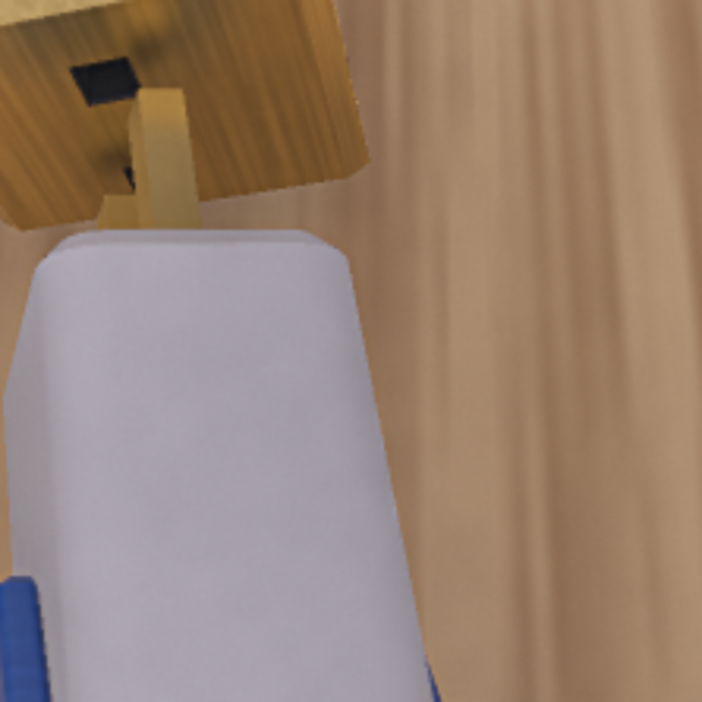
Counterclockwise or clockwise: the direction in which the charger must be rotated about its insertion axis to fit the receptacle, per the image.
counterclockwise
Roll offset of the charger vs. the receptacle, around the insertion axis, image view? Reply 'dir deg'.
cw 21.1
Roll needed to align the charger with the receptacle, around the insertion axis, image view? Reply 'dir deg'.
ccw 21.1
